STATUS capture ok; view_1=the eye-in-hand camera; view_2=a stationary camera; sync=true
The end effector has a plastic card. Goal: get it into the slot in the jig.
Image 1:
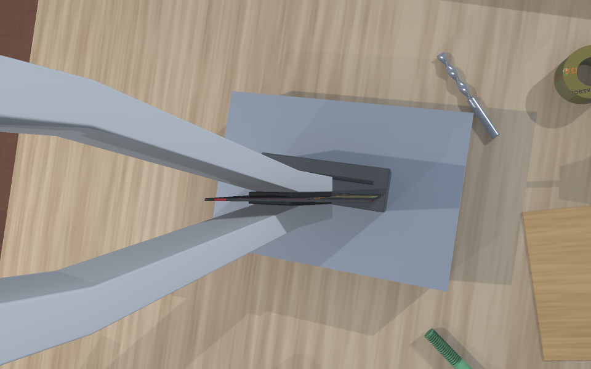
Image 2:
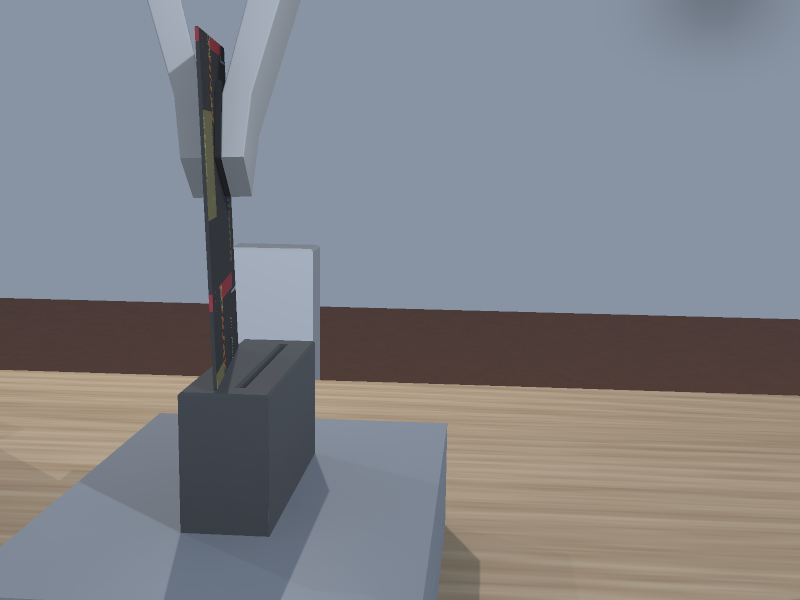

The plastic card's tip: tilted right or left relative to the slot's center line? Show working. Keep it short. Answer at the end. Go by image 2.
Tip at (227, 366)
50 mm back along its center line: (217, 179)
If it were straight, that would be at (224, 179)
The difference has a component of 7.0 px left
At about 3.89 px/mm, that's 7.0 / 3.89 = 1.8 mm
Its back end leans asin(1.8 / 50) = 2° that way, so its tip points right
Answer: Right
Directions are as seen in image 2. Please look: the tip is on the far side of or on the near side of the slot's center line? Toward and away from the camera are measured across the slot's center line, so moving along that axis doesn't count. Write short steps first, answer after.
Tip at (227, 366), slot at (263, 363)
Gap along the axis ≈ 0.3 mm
Pushed straight in, it lands at (227, 367)
Its miss has a component of 3.5 px to the near side
Scale that way ≈ 0.8 px/mm
Offset = 3.5 / 0.8 = 4.4 mm
Answer: Near side
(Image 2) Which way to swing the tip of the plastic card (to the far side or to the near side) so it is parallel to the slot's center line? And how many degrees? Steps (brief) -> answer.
If it were straight, the plastic card would be seen about 77° from end-on
It's seen about 78° from end-on
Its back end leans 78 - 77 = 1° to the far side, so its tip points to the near side
Answer: 1° to the far side
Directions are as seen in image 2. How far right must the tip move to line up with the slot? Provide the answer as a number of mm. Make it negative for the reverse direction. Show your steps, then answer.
Tip at (227, 366), slot at (263, 363)
Gap along the axis ≈ 0.3 mm
Pushed straight in, it lands at (227, 367)
Its miss has a component of 36.6 px left
Scale that way ≈ 3.73 px/mm
Offset = 36.6 / 3.73 = 9.8 mm
Answer: 9.8
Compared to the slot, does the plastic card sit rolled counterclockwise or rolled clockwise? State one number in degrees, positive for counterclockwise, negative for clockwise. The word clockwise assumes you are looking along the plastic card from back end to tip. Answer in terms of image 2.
8
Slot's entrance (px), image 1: (320, 176)
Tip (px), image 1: (330, 194)
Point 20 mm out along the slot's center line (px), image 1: (312, 173)
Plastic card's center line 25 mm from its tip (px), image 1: (320, 195)
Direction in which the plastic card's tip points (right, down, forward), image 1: [0.25, 0.00, 0.97]
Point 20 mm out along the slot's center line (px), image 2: (263, 291)
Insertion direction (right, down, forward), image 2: [-0.01, 0.99, 0.15]
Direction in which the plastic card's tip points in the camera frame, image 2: [0.02, 0.99, 0.15]
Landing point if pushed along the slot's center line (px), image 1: (330, 194)
